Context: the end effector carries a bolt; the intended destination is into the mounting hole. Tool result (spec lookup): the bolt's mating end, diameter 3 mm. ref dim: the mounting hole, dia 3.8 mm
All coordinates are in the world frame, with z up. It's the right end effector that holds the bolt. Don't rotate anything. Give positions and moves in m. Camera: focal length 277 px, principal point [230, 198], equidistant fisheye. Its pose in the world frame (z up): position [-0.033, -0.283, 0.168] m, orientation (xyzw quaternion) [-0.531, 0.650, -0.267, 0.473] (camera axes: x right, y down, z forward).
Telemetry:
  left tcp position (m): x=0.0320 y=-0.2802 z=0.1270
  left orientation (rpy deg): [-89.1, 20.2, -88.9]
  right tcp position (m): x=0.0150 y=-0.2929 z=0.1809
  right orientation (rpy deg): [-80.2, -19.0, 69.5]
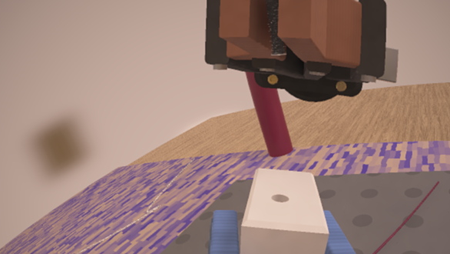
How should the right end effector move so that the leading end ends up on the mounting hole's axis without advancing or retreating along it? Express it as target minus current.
x=-0.0012 y=-0.0018 z=-0.0007
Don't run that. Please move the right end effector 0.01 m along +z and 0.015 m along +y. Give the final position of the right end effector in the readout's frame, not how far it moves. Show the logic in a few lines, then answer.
Now at x=0.0150 y=-0.2929 z=0.1809
Move by x=0.0000 y=0.0150 z=0.0100
x: 0.0150 + 0.0000 = 0.0150
y: -0.2929 + 0.0150 = -0.2779
z: 0.1809 + 0.0100 = 0.1909
Answer: x=0.0150 y=-0.2779 z=0.1909
